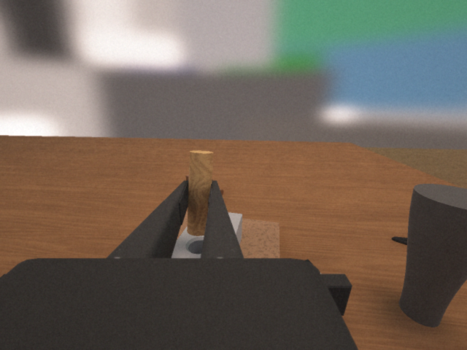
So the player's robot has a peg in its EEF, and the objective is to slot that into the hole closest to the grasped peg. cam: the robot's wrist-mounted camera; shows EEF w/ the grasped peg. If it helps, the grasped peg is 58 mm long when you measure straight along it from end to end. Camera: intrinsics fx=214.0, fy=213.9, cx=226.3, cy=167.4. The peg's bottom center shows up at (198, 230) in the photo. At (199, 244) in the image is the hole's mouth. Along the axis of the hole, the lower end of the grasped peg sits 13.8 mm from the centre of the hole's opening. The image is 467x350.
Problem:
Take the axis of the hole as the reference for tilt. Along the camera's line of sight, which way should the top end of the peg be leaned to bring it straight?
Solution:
Toward the camera
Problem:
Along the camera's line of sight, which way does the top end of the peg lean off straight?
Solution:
Away from the camera
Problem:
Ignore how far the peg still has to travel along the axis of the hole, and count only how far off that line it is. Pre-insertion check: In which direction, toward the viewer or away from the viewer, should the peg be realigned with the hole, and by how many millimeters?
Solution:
Away from the viewer, 2.0 mm
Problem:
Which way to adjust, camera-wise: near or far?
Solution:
Far.
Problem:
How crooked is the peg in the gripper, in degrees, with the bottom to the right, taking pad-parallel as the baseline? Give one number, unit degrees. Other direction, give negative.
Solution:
-4
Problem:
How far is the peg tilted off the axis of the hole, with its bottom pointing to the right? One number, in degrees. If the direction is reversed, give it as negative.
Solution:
-4
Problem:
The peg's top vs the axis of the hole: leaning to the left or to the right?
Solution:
Right
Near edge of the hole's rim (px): (199, 252)
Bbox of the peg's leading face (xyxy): [186, 225, 209, 236]
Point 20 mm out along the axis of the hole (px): (198, 221)
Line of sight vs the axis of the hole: 53°
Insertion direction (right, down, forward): [0.00, 0.96, 0.29]
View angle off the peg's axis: 63°
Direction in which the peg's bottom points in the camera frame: [-0.06, 0.98, 0.17]
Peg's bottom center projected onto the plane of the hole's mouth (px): (198, 246)
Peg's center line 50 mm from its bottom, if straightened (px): (195, 165)
